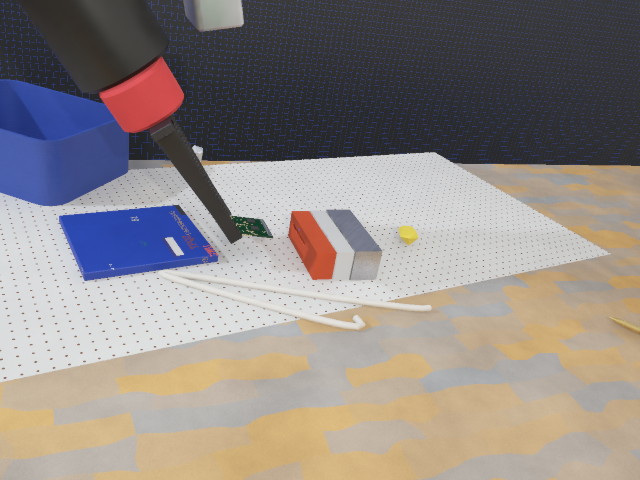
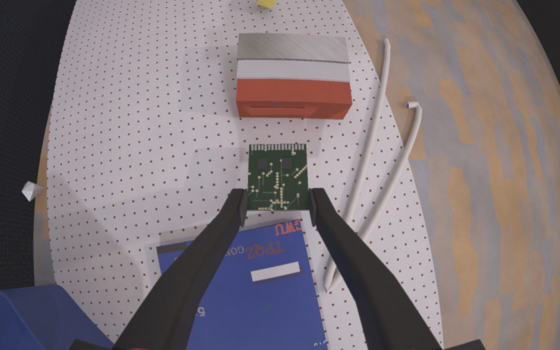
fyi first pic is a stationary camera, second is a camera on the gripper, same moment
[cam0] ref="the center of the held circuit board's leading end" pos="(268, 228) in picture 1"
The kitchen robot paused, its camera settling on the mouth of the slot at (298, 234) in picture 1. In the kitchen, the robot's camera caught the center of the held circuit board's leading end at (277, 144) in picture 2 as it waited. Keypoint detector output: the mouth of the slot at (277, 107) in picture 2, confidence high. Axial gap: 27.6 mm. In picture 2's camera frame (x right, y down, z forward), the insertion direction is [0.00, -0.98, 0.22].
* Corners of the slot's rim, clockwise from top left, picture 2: (250, 106), (304, 107), (304, 109), (250, 108)
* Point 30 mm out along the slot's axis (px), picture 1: (264, 234)
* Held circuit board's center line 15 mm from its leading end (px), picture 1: (250, 226)
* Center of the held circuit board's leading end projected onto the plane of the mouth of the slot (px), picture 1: (299, 228)
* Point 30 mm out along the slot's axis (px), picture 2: (277, 151)
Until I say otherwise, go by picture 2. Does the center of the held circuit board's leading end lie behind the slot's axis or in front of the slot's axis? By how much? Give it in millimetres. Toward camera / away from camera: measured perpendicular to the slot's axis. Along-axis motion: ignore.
In front, 6 mm
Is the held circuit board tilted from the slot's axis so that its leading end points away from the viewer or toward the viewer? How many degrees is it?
Away, 7°
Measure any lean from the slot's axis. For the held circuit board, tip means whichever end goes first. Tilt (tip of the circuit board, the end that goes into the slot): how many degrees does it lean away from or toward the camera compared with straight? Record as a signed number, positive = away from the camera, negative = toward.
7°
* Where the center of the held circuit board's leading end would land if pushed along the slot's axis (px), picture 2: (277, 103)
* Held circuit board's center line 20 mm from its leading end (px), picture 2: (277, 175)
